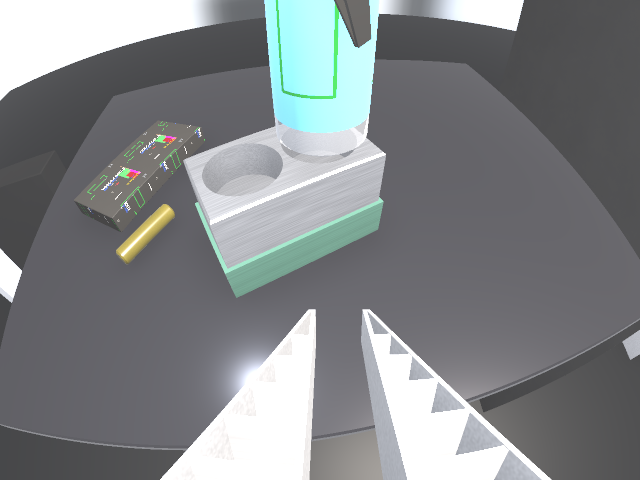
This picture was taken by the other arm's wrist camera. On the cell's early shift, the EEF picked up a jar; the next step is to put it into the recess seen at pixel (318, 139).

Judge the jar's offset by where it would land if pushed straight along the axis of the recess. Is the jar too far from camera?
No
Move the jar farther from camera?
Yes
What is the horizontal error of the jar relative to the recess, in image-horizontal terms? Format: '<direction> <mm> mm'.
right 2.0 mm
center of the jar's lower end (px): (321, 131)
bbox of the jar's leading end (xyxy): [279, 111, 363, 156]
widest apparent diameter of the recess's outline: 76 px
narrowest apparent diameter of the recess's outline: 43 px
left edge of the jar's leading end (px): (280, 132)
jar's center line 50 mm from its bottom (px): (321, 55)
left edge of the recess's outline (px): (280, 140)
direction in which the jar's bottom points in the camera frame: [-0.01, 0.63, 0.78]
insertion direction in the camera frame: [-0.01, 0.63, 0.78]
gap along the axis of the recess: 33.9 mm
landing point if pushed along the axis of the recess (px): (321, 172)
